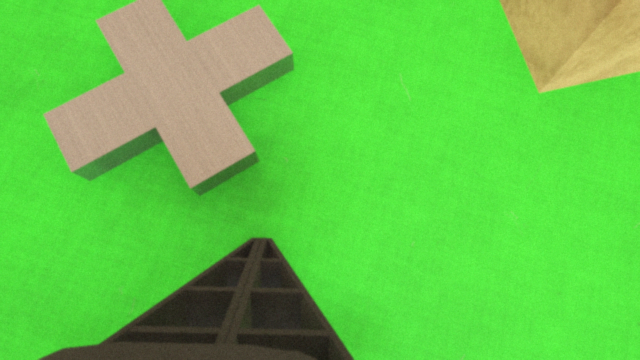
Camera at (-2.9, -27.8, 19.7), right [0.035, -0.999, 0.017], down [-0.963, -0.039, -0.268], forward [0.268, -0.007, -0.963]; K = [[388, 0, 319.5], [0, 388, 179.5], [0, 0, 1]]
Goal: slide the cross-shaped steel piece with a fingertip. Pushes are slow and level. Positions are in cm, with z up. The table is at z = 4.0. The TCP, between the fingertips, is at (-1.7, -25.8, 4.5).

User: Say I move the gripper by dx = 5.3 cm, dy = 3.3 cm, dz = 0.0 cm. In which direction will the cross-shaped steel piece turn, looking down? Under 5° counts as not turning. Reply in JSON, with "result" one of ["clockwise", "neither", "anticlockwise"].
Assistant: {"result": "neither"}

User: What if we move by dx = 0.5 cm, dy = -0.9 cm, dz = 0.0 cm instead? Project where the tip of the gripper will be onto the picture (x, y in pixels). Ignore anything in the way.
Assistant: (285, 242)

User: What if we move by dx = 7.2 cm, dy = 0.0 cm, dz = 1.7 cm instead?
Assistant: (270, 64)

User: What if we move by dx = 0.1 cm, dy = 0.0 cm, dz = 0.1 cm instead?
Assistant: (262, 251)

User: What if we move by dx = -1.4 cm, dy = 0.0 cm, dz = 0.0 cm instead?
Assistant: (259, 292)

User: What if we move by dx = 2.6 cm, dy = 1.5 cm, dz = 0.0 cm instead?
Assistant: (228, 187)
